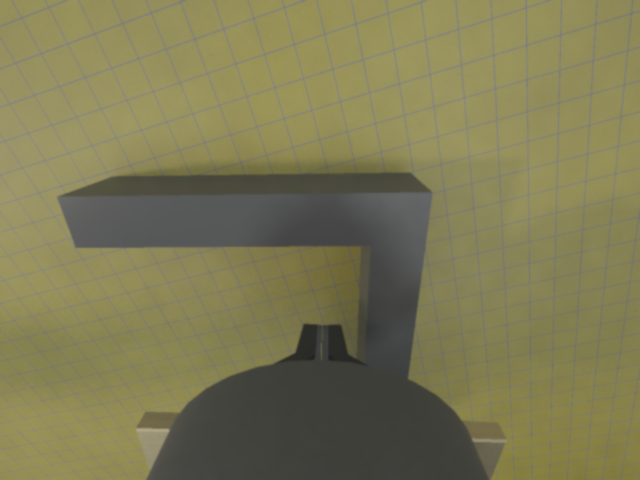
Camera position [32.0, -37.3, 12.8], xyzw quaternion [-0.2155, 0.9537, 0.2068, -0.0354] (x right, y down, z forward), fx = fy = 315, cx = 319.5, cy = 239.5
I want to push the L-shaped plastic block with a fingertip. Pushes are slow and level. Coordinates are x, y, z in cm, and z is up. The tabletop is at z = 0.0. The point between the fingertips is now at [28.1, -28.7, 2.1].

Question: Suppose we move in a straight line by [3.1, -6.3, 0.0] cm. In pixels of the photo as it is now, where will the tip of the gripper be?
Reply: [319, 173]

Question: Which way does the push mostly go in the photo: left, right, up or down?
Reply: up

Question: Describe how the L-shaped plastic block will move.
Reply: It slides along with almost no turn.
